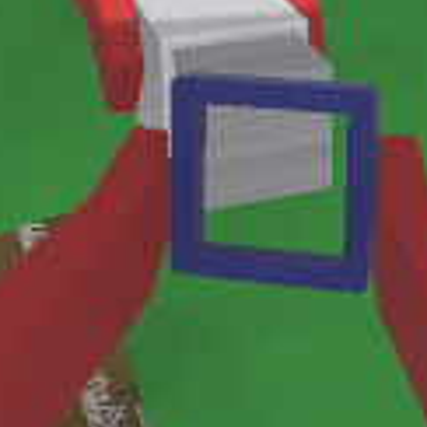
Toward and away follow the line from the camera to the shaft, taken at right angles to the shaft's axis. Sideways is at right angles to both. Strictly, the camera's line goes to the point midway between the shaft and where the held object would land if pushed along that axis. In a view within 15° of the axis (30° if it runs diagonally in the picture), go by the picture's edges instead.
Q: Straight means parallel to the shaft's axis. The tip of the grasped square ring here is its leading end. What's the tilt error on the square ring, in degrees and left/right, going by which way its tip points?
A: 20.3° right

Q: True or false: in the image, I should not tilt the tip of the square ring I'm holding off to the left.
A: False

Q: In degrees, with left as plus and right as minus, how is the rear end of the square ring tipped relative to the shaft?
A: +20.3°

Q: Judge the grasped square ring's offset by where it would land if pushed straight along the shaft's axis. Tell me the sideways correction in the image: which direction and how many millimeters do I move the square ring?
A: Right, 2 mm

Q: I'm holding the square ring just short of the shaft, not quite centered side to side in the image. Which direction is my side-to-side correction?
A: Rightward.

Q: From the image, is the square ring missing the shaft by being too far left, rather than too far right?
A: Yes

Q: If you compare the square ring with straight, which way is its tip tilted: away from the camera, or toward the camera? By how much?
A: Away from the camera, 31.3 degrees

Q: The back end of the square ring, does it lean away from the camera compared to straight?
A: No

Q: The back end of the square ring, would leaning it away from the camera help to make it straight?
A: Yes

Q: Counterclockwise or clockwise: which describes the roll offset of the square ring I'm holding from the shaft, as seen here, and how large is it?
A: Clockwise, 2.6°.

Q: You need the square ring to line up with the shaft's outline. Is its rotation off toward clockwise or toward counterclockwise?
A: It's off toward clockwise.

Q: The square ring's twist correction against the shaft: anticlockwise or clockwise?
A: The twist correction is anticlockwise.

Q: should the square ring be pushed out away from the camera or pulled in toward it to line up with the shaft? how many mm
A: pushed out away from the camera, 3 mm

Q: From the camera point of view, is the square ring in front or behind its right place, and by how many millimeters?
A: In front, 3 mm

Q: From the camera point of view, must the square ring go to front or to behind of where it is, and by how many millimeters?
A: To behind, 3 mm
